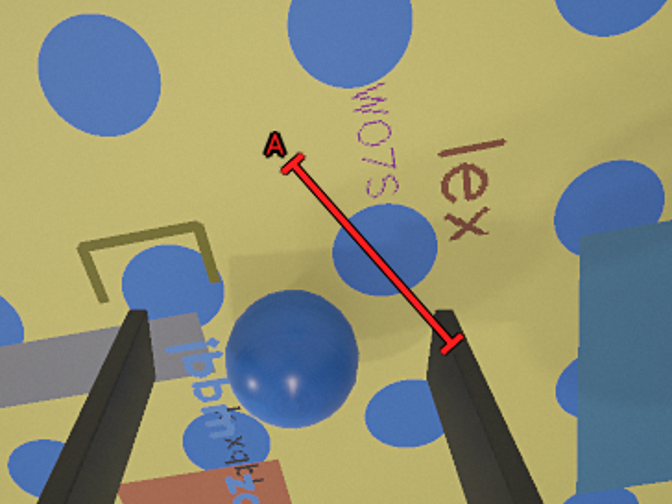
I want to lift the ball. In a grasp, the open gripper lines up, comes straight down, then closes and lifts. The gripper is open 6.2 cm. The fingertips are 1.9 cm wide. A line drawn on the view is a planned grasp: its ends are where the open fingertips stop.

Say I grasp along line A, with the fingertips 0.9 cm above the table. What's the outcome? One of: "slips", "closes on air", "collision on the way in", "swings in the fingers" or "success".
closes on air
